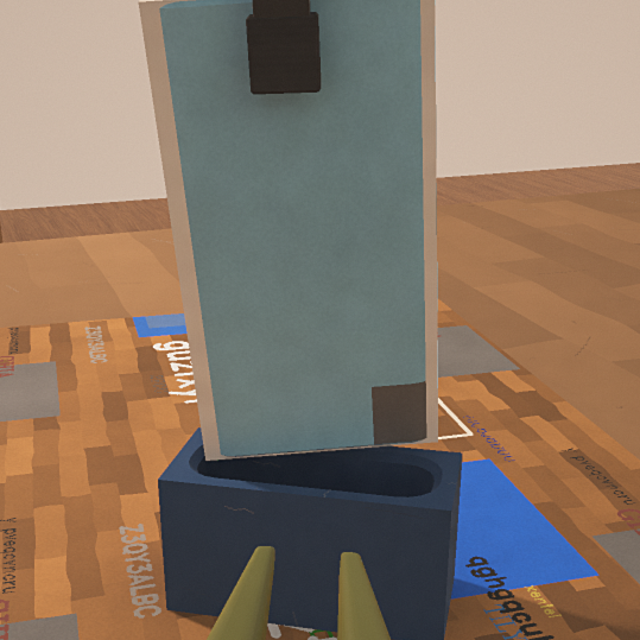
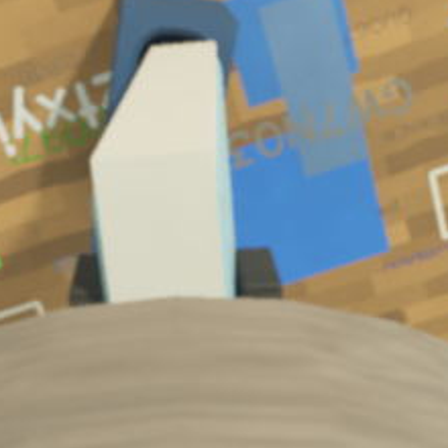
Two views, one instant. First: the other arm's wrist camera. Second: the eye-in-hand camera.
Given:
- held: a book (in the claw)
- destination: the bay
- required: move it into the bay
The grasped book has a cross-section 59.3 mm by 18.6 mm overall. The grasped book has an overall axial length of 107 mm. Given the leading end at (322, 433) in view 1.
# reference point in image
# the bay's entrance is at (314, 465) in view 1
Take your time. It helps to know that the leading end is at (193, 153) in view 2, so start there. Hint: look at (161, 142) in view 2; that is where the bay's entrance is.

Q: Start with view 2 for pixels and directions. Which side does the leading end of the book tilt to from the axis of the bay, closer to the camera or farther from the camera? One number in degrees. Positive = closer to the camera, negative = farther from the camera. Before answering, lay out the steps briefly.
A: If it were straight, the book would be seen about 20° from end-on
It's seen about 16° from end-on
Its tail end leans 20 - 16 = 4° closer to the camera, so its leading end points farther from the camera
=> -4

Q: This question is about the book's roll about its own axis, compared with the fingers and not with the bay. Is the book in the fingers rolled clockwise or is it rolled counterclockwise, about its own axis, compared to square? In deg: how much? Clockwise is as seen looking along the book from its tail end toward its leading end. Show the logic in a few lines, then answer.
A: Across its leading end, its midline runs from (163, 155) to (223, 151)
Square in the fingers, that would run from (163, 153) to (223, 152)
So it's rolled about 4° counterclockwise
=> counterclockwise, 4°

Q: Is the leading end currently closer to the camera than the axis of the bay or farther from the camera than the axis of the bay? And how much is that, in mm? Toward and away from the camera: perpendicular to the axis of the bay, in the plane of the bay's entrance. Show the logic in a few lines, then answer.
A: View 2: leading end at (193, 153), bay at (161, 142)
View 1: leading end at (322, 433), bay at (314, 465)
Let g be the gap along the axis, d the offset away from view 2's camera, and s the offset to the right in view 2
s ≈ 8.0 mm
In view 2 it looks 4.2 mm out along the axis: 0.32 g + 0.95 d - 0.05 s = 4.2
In view 1 it looks 8.2 mm out along the axis: 0.89 g + 0.07 d + 0.45 s = 8.2
Solving: g = 4.9 mm, d = 3.2 mm
=> farther, 3.2 mm

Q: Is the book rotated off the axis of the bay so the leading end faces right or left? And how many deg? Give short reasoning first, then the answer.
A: Leading end at (193, 153)
50 mm back along its center line: (187, 215)
If it were straight, that would be at (214, 229)
The difference has a component of 23.6 px left
At about 4.63 px/mm, that's 23.6 / 4.63 = 5.1 mm
Its tail end leans asin(5.1 / 50) = 6° that way, so its leading end points right
=> right, 6°

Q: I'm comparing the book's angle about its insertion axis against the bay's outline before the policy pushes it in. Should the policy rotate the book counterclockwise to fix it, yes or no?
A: No.
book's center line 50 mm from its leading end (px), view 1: (308, 250)
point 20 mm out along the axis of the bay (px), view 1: (314, 392)
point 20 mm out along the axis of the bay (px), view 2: (165, 167)
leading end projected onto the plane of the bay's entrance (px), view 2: (192, 147)
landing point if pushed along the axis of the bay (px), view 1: (322, 451)

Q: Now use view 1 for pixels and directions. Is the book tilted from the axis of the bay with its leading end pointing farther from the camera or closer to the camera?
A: farther

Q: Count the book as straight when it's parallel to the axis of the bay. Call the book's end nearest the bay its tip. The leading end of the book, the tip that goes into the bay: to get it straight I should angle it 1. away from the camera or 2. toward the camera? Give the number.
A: 2
